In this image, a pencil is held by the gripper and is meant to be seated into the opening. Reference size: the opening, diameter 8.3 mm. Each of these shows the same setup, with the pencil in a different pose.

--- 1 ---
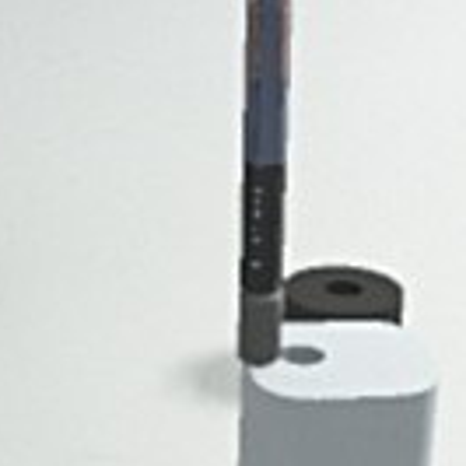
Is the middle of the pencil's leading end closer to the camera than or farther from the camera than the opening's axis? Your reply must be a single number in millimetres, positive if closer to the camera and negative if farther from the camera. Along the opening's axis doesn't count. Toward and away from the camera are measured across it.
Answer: 3.4
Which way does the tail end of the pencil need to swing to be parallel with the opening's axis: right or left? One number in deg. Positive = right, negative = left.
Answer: 1
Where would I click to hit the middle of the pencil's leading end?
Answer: (258, 360)
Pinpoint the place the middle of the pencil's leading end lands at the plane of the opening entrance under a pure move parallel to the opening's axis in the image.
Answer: (258, 361)

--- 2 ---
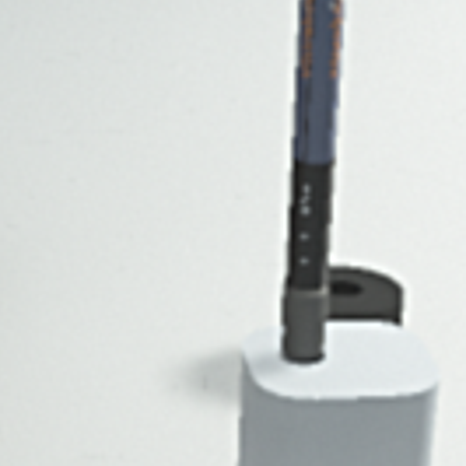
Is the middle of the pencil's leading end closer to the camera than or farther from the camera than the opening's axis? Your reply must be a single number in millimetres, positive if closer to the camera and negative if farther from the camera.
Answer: 0.1
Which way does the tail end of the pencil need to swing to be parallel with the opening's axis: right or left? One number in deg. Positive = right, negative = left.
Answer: 0
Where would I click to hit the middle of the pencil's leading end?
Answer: (302, 354)
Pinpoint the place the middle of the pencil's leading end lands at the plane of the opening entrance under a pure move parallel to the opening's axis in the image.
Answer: (302, 355)

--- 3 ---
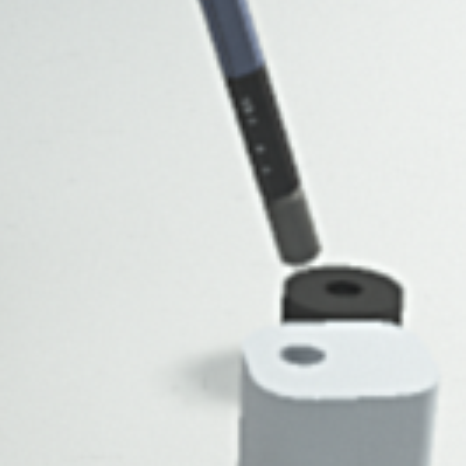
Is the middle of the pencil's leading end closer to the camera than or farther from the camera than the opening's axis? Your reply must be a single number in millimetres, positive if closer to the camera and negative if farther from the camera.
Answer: -6.1
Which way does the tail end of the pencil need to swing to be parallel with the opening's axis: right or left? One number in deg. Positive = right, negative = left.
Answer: 18
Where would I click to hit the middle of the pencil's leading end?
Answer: (302, 259)
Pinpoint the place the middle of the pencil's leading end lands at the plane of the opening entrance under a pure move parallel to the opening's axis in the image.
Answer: (298, 339)

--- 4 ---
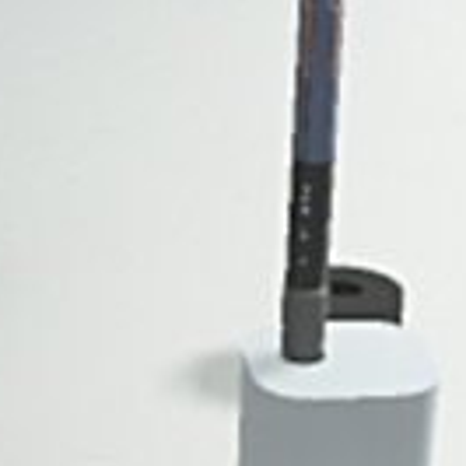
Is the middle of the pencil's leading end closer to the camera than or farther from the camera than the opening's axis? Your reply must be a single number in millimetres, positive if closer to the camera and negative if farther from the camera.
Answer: 0.0
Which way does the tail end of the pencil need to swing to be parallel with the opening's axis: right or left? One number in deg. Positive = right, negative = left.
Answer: 0
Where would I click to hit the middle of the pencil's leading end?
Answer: (302, 354)
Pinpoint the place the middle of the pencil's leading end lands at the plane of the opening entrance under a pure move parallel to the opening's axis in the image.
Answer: (302, 354)

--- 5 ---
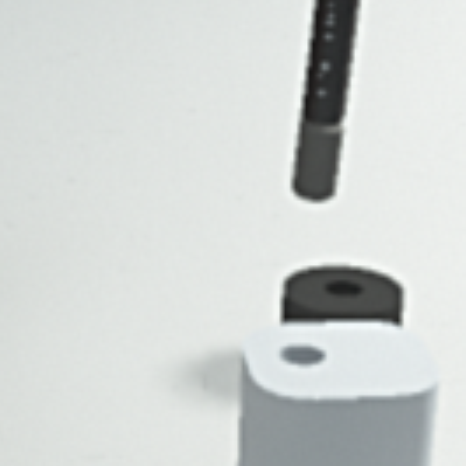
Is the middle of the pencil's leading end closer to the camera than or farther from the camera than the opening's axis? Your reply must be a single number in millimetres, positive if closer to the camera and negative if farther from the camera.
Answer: 3.3
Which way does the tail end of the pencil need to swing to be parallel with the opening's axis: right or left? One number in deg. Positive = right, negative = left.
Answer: -4
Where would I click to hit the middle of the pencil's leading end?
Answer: (312, 196)
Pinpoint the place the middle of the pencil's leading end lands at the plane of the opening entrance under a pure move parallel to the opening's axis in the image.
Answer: (303, 363)

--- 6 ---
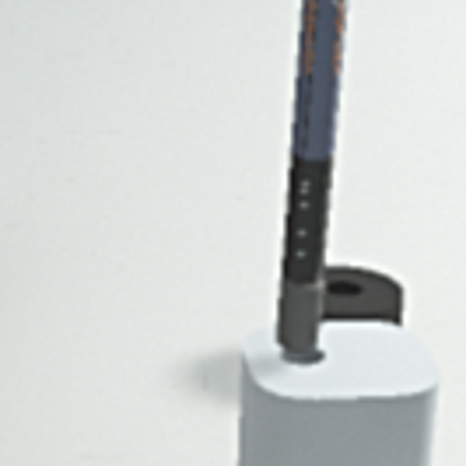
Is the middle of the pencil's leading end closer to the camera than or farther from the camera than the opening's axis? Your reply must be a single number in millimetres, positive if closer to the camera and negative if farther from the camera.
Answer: 0.7
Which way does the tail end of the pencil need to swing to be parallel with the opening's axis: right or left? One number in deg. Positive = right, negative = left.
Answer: -1
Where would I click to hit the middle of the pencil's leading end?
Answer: (296, 345)
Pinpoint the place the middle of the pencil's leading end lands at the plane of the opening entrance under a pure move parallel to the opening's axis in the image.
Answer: (295, 356)

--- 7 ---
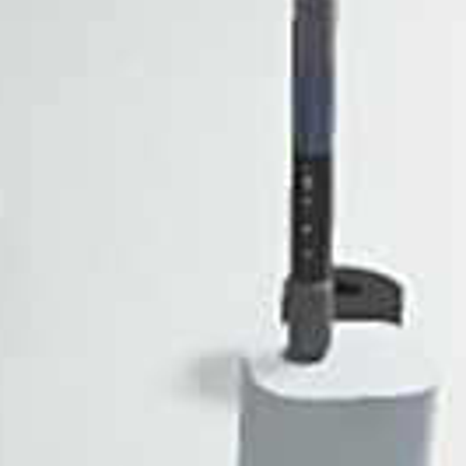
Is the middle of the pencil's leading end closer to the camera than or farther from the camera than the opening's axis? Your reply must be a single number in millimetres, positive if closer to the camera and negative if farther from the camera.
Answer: -0.2
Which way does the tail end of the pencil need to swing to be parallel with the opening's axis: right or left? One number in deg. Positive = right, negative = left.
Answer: 2
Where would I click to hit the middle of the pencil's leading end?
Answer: (309, 352)
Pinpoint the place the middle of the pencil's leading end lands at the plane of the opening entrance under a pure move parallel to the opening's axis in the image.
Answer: (309, 354)

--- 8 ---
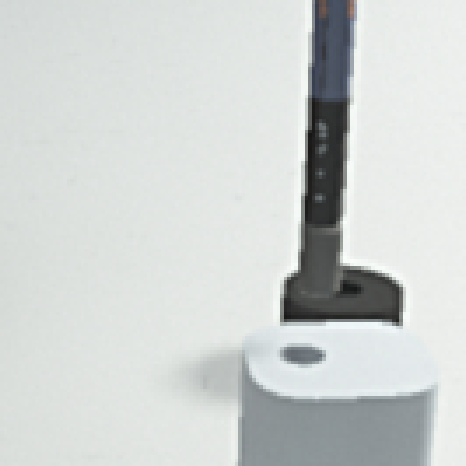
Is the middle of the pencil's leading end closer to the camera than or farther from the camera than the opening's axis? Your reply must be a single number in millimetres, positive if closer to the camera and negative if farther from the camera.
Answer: -9.3
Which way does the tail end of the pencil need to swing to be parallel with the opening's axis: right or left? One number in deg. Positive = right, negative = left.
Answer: 0
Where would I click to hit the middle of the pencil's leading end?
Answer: (318, 291)
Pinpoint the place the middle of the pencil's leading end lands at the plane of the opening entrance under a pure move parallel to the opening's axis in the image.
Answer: (315, 332)
